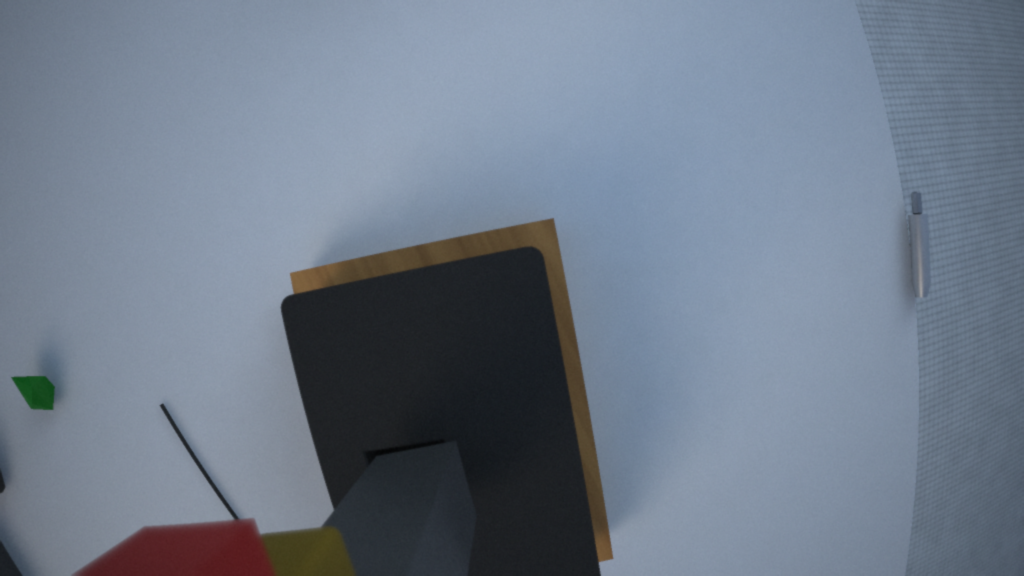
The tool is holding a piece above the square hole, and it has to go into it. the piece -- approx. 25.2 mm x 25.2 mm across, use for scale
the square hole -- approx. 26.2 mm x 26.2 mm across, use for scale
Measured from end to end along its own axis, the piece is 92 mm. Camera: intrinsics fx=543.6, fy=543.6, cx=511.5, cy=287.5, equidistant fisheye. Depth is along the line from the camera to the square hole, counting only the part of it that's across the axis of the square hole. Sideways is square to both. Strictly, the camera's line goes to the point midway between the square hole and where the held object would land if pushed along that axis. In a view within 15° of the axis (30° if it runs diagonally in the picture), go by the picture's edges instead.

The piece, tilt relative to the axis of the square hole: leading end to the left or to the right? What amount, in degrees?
Right, 2°
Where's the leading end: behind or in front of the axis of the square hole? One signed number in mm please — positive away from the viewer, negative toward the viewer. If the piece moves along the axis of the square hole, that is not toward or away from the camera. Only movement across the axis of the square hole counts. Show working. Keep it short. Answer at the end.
Leading end at [426, 485], square hole at [413, 483]
Gap along the axis ≈ 7.5 mm
Pushed straight in, it lands at [430, 476]
Its miss has a component of 12.9 px toward the viewer
Scale that way ≈ 2.75 px/mm
Offset = 12.9 / 2.75 = 4.7 mm
Answer: -4.7
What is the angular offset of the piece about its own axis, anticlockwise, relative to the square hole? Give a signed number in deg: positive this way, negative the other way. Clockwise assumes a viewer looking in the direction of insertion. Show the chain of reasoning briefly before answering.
Across its leading end, its midline runs from [390, 492] to [464, 478]
Matched to the square hole, that would run from [390, 490] to [464, 480]
So it's rolled about 2° anticlockwise
Answer: 2
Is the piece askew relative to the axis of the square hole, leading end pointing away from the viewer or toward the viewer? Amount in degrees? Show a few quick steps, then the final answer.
Leading end at [426, 485]
50 mm back along its center line: [393, 564]
If it were straight, that would be at [396, 574]
The difference has a component of 8.1 px toward the viewer
At about 3.5 px/mm, that's 8.1 / 3.5 = 2.3 mm
Its rear end leans asin(2.3 / 50) = 3° that way, so its leading end points away from the viewer
Answer: Away, 3°
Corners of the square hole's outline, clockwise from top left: [364, 452], [443, 440], [461, 513], [385, 523]
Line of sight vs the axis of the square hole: 26°
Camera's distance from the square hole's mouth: 17.9 cm
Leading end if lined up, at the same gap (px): [409, 493]
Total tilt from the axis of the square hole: 3°
